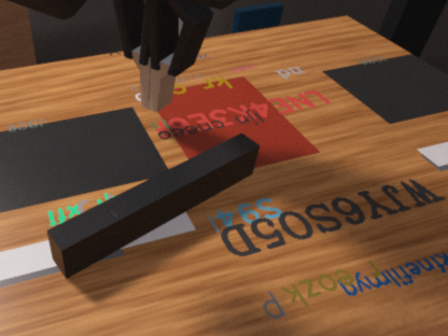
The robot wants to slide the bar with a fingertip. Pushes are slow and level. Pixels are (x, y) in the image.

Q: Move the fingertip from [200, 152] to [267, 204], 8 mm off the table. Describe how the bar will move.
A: It slides, and turns clockwise by about 35° (seen from above).
